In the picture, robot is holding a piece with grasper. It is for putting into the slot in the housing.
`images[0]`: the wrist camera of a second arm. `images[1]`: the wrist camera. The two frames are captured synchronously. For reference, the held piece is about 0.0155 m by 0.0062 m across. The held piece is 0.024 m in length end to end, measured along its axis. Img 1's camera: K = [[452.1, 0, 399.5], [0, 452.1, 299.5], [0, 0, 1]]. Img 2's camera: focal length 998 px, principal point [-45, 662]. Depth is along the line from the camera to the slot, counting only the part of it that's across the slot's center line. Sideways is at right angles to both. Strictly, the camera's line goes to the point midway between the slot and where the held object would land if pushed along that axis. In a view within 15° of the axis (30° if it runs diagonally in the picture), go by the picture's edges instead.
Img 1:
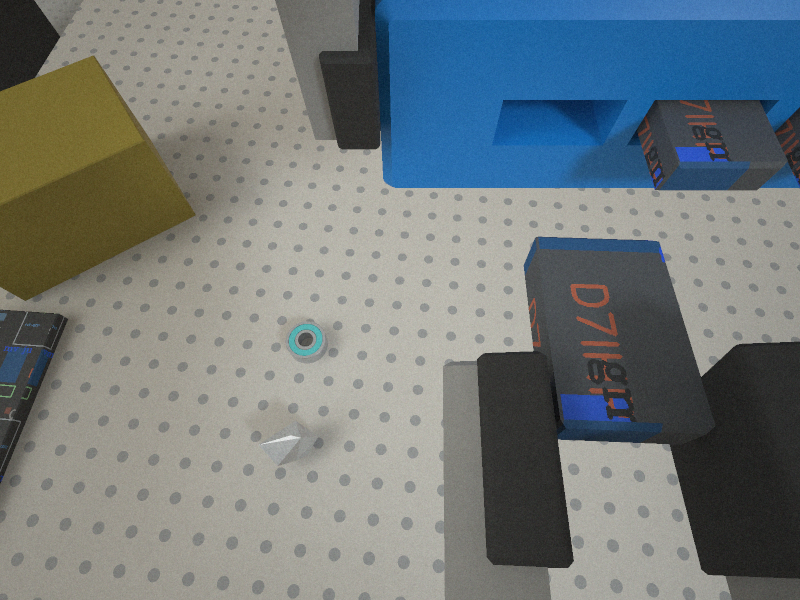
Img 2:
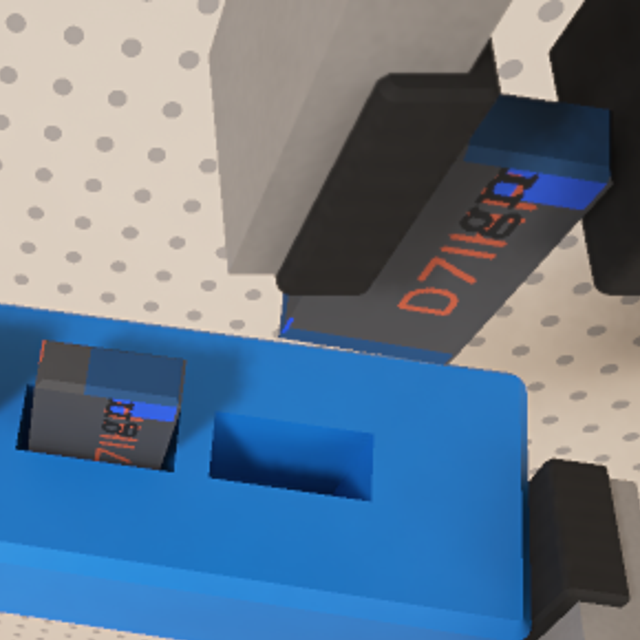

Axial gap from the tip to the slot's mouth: 23 mm
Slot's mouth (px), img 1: [555, 124]
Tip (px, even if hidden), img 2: [362, 326]
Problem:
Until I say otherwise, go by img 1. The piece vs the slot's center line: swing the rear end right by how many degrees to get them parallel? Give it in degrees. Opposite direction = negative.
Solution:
0.0
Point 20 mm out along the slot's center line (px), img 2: [355, 344]
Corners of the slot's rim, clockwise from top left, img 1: [503, 100], [627, 100], [602, 145], [491, 145]
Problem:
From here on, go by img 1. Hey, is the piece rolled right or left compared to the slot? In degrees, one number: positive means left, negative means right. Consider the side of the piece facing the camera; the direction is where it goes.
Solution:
0.0
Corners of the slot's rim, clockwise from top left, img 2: [215, 411], [374, 433], [371, 501], [208, 477]
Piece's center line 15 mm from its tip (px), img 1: [608, 354]
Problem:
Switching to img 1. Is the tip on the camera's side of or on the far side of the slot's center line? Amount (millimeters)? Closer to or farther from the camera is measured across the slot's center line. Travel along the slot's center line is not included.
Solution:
0 mm
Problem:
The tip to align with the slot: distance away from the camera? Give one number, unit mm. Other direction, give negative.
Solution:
0
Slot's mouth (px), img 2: [291, 455]
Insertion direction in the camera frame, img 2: [0.01, 0.34, 0.94]
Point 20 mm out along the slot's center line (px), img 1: [577, 231]
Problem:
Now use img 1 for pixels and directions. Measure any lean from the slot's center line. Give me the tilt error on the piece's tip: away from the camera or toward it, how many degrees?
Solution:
Away from the camera, 5.4°
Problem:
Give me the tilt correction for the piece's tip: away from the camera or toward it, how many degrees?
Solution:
Toward the camera, 5.4°
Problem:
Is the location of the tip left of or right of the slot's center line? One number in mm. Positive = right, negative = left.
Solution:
1
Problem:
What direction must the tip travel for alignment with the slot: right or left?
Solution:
Left
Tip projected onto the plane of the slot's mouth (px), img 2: [286, 459]
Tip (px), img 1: [587, 249]
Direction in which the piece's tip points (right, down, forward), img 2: [-0.01, 0.25, 0.97]
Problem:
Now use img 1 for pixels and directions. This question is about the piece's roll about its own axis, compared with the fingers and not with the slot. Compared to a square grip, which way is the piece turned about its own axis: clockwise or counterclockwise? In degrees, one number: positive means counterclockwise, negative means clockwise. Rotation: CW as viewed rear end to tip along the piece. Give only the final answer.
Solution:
-10.6
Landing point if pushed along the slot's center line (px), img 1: [560, 120]
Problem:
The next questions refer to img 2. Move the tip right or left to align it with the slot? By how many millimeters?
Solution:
0 mm
